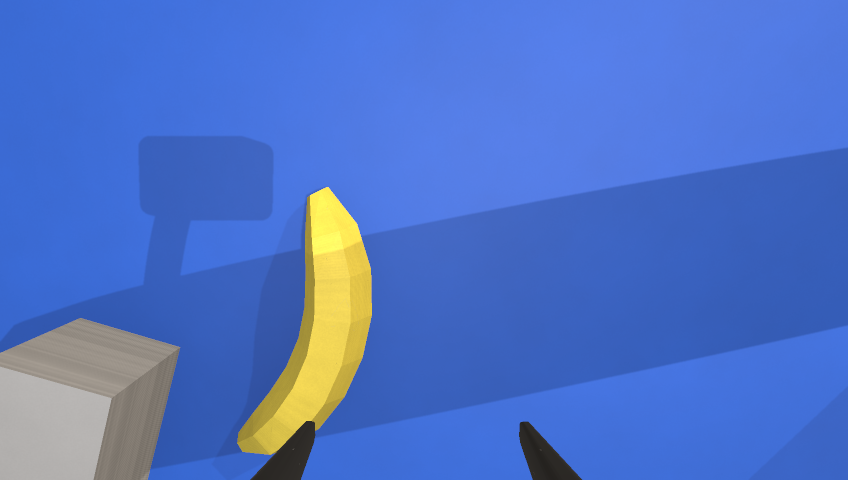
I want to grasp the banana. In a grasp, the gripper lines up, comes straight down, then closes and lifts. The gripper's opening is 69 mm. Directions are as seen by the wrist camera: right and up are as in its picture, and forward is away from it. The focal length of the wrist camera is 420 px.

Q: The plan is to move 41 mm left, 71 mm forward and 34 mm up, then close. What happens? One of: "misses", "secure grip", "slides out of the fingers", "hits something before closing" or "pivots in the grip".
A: secure grip
